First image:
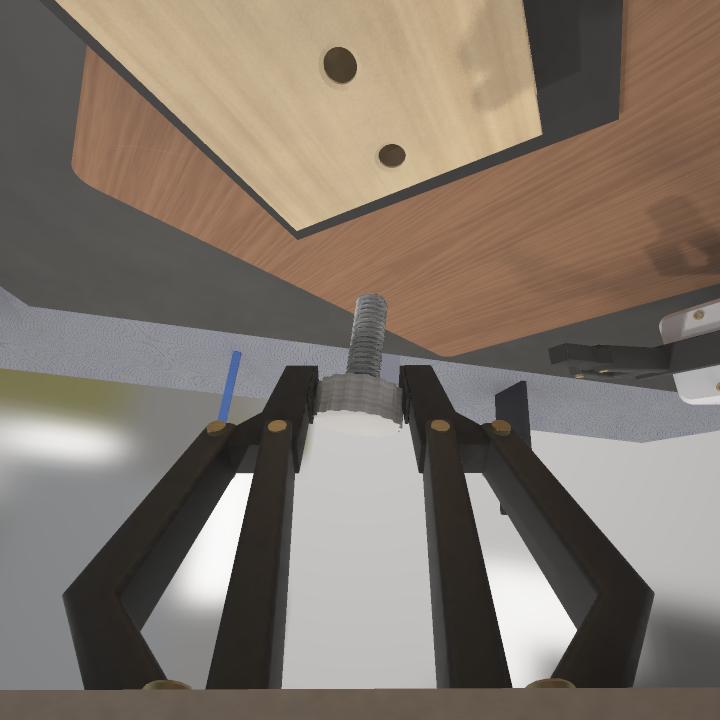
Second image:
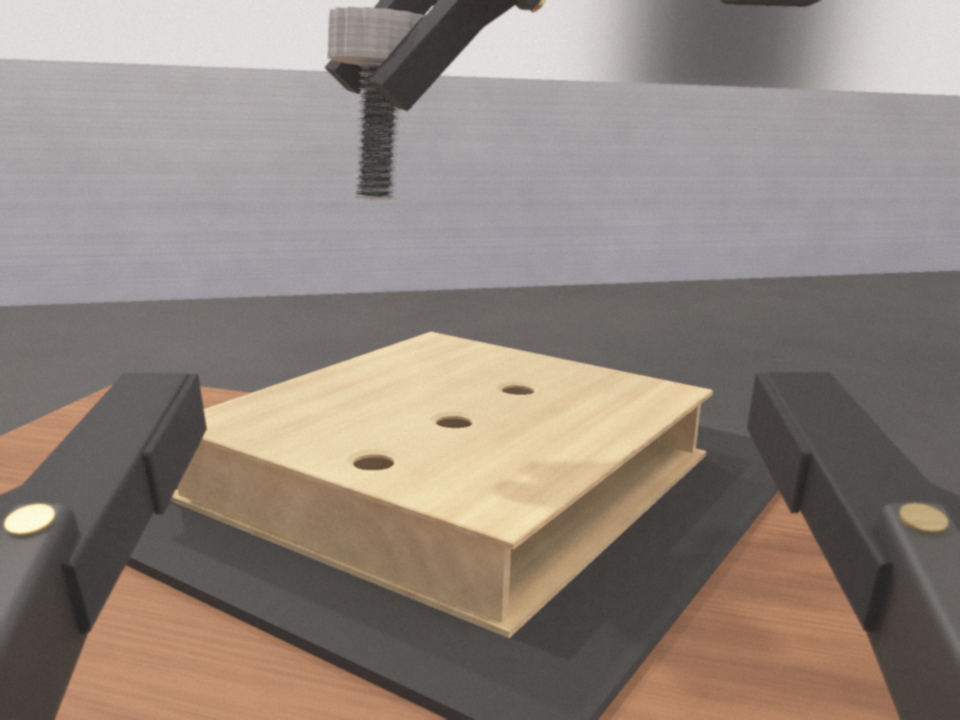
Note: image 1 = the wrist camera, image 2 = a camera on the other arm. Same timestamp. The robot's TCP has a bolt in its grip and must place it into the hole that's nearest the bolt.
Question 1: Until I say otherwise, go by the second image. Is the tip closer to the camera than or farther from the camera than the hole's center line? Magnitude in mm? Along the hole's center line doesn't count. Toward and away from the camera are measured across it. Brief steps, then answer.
The second image: tip at [374, 198], hole at [373, 459]
The first image: tip at [372, 302], hole at [391, 157]
Let g be the gap along the axis, d the offset away from the second image's camera, and s the offset to the right in the second image
s ≈ 0.5 mm
In the second image it looks 70.6 mm out along the axis: 0.92 g + 0.4 d = 70.6
In the first image it looks -3.3 mm across the axis (right is positive): -0.94 d + 0.34 s = -3.3
Solving: g = 75.1 mm, d = 3.7 mm
So: 3.7 mm farther

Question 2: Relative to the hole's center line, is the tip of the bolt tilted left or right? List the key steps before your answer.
Tip at [374, 198]
30 mm back along its center line: [380, 84]
If it were straight, that would be at [374, 83]
The difference has a component of 6.7 px right
At about 3.82 px/mm, that's 6.7 / 3.82 = 1.8 mm
Its rear end leans asin(1.8 / 30) = 3° that way, so its tip points left
So: left

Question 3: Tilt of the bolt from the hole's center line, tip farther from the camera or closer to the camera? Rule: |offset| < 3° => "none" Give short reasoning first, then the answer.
If it were straight, the bolt would be seen about 83° from end-on
It's seen about 87° from end-on
Its rear end leans 87 - 83 = 4° farther from the camera, so its tip points closer to the camera
So: closer
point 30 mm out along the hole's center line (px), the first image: [388, 210]
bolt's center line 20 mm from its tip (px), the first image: [366, 349]
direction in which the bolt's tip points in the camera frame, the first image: [0.12, -0.90, 0.43]
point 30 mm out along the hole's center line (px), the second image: [373, 361]
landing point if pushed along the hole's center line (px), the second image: [375, 454]
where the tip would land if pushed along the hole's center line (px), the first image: [384, 154]
